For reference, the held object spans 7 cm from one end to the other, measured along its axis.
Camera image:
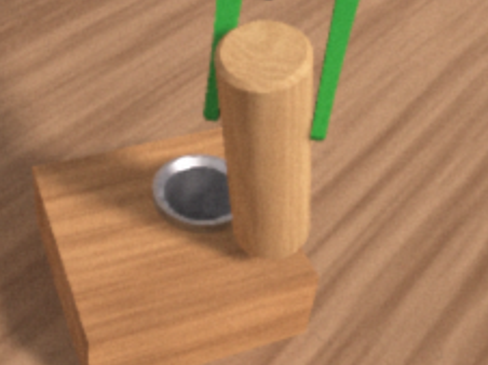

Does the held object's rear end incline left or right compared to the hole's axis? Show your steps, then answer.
Bottom at [271, 228]
50 mm back along its center line: [266, 111]
If it were straight, that would be at [297, 84]
The difference has a component of 28.7 px left
At about 4.35 px/mm, that's 28.7 / 4.35 = 6.6 mm
Its rear end leans asin(6.6 / 50) = 8° that way, so its bottom points right
Answer: Left
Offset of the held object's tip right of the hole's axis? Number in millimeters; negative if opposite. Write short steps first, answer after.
Bottom at [271, 228], hole at [201, 187]
Gap along the axis ≈ 4.3 mm
Pushed straight in, it lands at [269, 238]
Its miss has a component of 73.9 px right
Scale that way ≈ 3.52 px/mm
Offset = 73.9 / 3.52 = 21.0 mm
Answer: 21.0
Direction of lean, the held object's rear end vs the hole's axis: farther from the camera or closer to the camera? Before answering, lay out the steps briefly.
If it were straight, the held object would be seen about 43° from end-on
It's seen about 31° from end-on
Its rear end leans 43 - 31 = 12° closer to the camera, so its bottom points farther from the camera
Answer: Closer
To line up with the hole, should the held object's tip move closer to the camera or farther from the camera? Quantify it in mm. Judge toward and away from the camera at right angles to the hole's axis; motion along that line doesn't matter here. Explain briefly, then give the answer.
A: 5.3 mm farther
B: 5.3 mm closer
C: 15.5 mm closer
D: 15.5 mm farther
Bottom at [271, 228], hole at [201, 187]
Gap along the axis ≈ 4.3 mm
Pushed straight in, it lands at [269, 238]
Its miss has a component of 40.2 px closer to the camera
Scale that way ≈ 2.59 px/mm
Offset = 40.2 / 2.59 = 15.5 mm
Answer: D
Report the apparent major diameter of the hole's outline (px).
75 px
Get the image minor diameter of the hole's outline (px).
54 px
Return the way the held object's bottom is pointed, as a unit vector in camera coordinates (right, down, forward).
[0.09, 0.66, 0.75]
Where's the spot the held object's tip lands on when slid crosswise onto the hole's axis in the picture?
[202, 177]
